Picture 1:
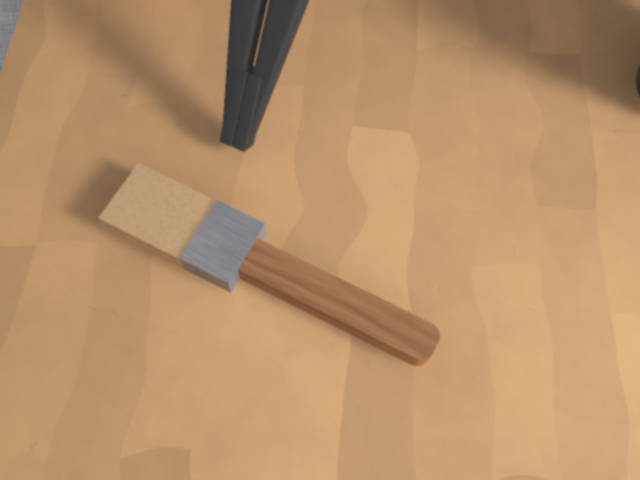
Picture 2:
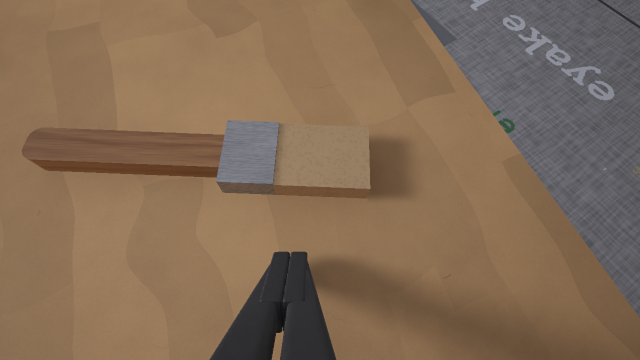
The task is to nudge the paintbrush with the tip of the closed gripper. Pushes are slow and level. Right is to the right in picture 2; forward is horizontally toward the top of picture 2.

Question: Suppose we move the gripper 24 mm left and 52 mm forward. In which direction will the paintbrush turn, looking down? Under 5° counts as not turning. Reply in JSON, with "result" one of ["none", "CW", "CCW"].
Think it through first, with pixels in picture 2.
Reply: The push goes from (290, 264) to (246, 158).
In picture 2, it goes mostly up.
The center of mass is at (222, 156).
The push's line passes right of the center of mass.
Pushing up, right of the center of mass, turns it counterclockwise.
Answer: {"result": "CCW"}
